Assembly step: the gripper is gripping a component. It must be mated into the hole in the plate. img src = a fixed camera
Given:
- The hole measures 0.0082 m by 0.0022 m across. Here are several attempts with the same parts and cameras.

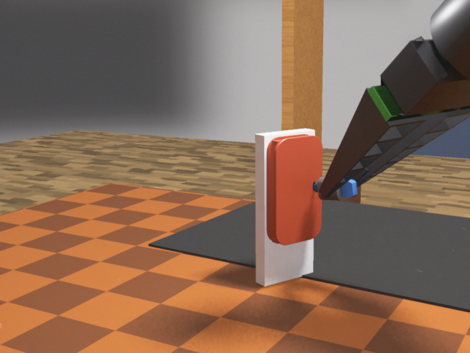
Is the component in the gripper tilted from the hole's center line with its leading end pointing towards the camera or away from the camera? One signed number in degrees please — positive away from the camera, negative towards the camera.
-2
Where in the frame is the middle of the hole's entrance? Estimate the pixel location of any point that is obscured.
(313,186)
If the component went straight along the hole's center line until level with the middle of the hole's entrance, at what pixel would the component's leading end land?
(313,187)
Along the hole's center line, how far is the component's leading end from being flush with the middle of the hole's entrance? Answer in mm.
0.7 mm

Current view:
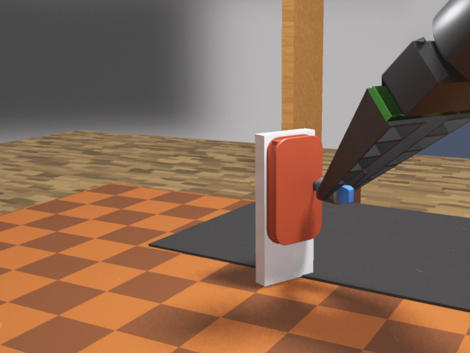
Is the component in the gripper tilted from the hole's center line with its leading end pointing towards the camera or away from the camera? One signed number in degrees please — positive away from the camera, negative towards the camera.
0
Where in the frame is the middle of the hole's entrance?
(313,186)
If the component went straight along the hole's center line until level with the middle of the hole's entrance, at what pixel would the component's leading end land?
(314,186)
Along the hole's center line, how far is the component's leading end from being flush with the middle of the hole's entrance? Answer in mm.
0.4 mm

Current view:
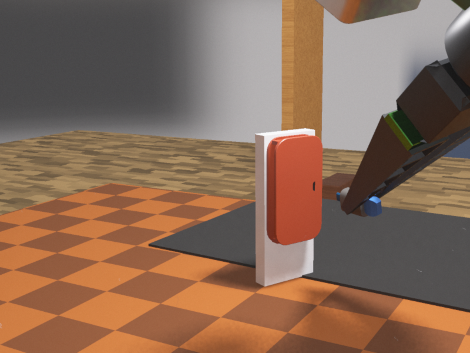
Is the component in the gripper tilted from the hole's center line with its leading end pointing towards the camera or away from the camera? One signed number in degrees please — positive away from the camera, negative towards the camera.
-3
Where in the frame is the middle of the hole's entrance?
(313,186)
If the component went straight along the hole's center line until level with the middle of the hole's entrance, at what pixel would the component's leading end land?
(313,190)
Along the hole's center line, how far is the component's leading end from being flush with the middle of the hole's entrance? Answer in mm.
27.3 mm

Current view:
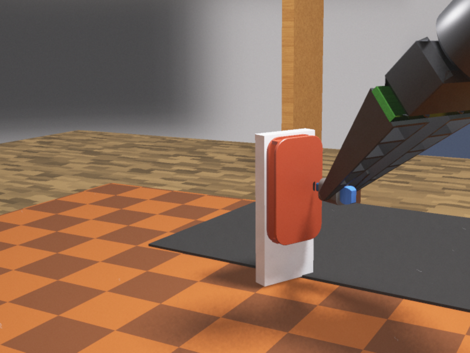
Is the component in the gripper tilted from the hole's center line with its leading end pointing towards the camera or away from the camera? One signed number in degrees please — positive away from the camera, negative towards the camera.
0
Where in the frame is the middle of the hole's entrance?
(313,186)
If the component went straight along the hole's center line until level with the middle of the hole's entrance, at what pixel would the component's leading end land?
(313,186)
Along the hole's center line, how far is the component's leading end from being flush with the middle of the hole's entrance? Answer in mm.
2.9 mm

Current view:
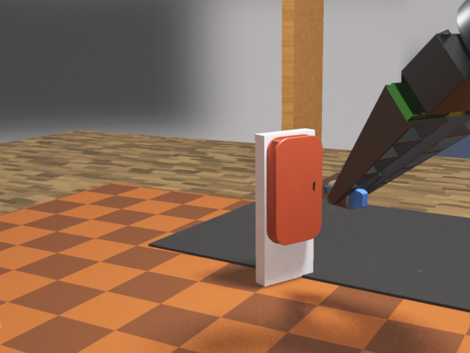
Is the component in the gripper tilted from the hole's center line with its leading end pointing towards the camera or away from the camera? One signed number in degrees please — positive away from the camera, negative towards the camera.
0
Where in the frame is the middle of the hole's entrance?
(313,186)
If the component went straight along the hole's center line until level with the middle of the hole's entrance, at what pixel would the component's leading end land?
(302,183)
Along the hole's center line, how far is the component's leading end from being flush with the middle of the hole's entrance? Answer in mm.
26.7 mm

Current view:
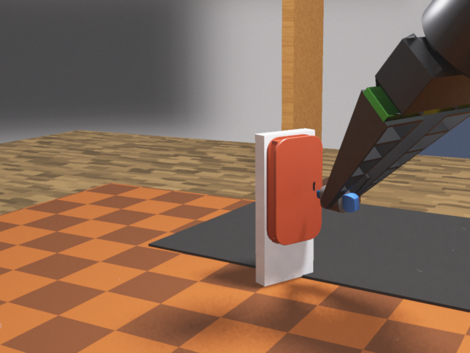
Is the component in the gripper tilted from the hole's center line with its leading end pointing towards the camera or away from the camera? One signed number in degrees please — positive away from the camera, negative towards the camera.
-2
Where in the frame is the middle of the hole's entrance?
(313,186)
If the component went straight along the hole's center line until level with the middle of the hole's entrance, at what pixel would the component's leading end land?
(310,192)
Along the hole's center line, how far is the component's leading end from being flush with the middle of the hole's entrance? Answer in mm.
8.8 mm
